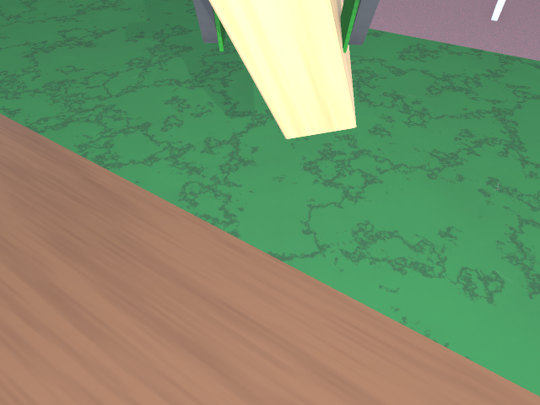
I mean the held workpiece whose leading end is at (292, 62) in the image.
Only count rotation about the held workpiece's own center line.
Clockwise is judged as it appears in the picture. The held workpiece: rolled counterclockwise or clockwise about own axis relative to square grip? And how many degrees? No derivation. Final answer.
19.0 deg counterclockwise
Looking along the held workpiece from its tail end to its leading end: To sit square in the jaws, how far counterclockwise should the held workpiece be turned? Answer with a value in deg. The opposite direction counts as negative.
19.0
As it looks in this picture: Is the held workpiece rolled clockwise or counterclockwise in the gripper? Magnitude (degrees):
19.0 deg counterclockwise
